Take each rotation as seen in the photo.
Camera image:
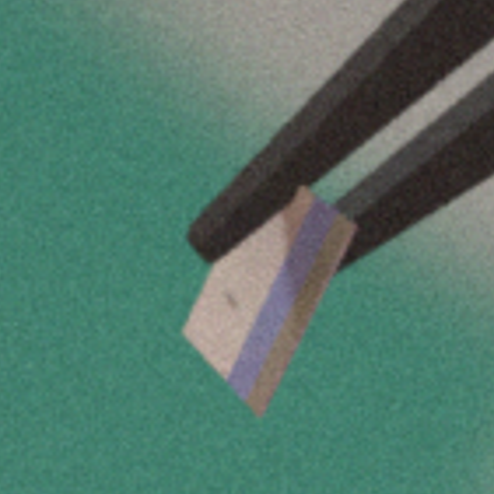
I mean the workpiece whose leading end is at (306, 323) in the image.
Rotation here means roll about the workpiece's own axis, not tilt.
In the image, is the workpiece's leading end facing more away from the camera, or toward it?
Toward
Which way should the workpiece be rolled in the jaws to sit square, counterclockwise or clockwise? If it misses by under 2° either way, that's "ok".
Clockwise
